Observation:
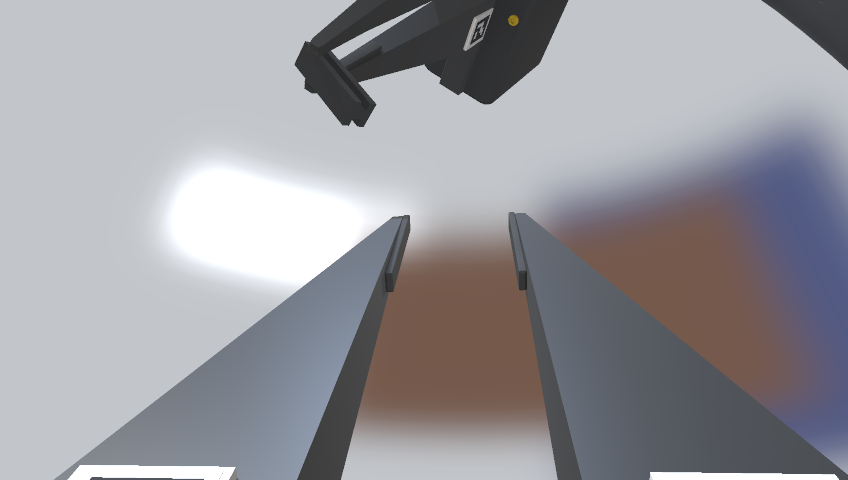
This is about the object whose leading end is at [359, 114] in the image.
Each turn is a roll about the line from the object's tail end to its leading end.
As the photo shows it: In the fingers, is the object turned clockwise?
Yes
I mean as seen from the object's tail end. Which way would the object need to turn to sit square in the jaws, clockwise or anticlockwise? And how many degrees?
Clockwise, 20°
